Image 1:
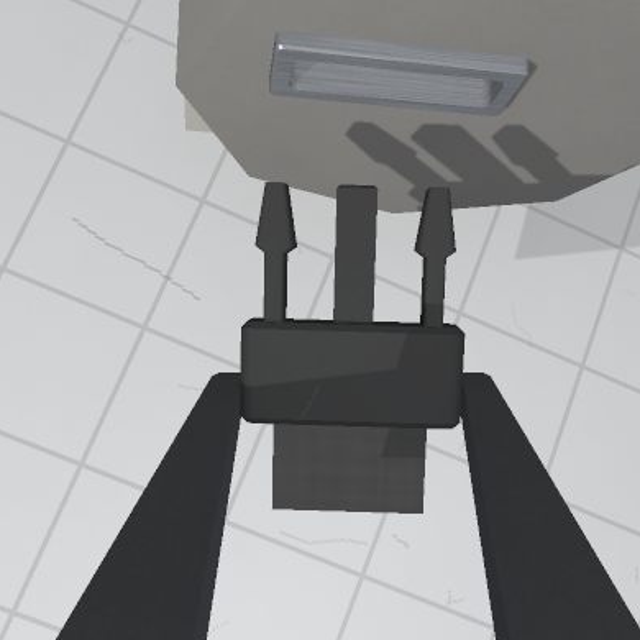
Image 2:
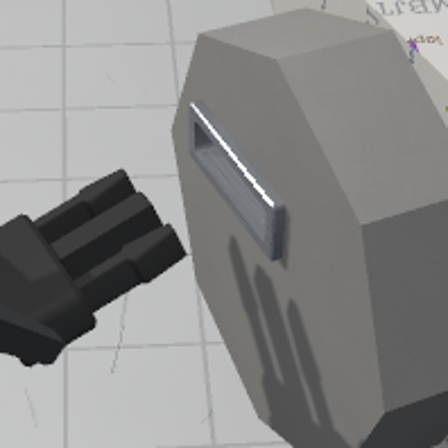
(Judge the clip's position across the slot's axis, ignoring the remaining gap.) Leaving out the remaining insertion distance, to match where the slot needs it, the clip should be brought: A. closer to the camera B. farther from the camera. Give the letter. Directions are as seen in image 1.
A

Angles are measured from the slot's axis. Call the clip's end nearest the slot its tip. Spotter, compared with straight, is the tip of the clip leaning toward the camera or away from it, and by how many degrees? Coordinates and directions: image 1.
Toward the camera, 18.9°

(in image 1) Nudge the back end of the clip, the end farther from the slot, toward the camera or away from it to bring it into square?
Toward the camera

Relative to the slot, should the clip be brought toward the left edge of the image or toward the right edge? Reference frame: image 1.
It should be brought toward the right edge.

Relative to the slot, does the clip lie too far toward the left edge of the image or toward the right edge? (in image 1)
It lies too far toward the left edge.

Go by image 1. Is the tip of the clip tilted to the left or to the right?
The tip is tilted to the right.
